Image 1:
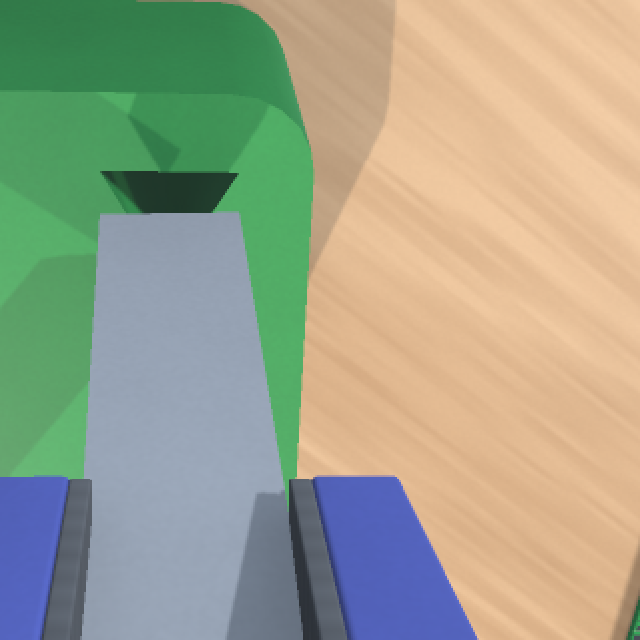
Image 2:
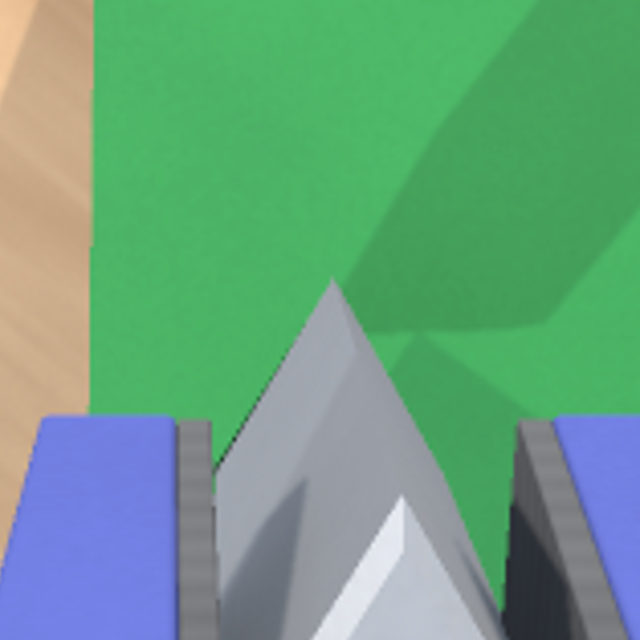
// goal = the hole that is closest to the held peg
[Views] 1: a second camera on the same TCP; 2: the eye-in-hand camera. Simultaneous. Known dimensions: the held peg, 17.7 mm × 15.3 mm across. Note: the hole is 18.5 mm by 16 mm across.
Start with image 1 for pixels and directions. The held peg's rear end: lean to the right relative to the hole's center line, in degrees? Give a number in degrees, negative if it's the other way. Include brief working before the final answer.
Tip at (169, 244)
50 mm back along its center line: (184, 551)
If it were straight, that would be at (173, 545)
The difference has a component of 10.7 px to the right
At about 11.49 px/mm, that's 10.7 / 11.49 = 0.9 mm
Its rear end leans asin(0.9 / 50) = 1° that way, so its tip points to the left
Answer: 1

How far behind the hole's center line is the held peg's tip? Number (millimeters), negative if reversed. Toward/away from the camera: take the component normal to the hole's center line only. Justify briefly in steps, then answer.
Tip at (169, 244), hole at (168, 208)
Gap along the axis ≈ 6.1 mm
Pushed straight in, it lands at (169, 220)
Its miss has a component of 11.8 px away from the viewer
Scale that way ≈ 6.78 px/mm
Offset = 11.8 / 6.78 = 1.7 mm
Answer: 1.7

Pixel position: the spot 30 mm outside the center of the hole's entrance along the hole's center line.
(170, 345)

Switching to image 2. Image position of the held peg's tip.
(330, 406)

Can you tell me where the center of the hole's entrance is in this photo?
(326, 414)

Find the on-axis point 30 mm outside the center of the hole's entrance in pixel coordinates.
(349, 496)

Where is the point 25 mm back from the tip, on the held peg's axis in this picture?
(343, 469)

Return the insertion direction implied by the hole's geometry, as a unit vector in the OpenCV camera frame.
[0.01, -0.28, 0.96]

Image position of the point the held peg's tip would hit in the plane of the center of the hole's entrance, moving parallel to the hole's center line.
(326, 392)

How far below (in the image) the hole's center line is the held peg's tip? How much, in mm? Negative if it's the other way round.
-1.7

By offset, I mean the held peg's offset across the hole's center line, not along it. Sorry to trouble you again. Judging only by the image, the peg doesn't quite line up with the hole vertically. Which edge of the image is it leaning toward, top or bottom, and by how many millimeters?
Top, 1.7 mm
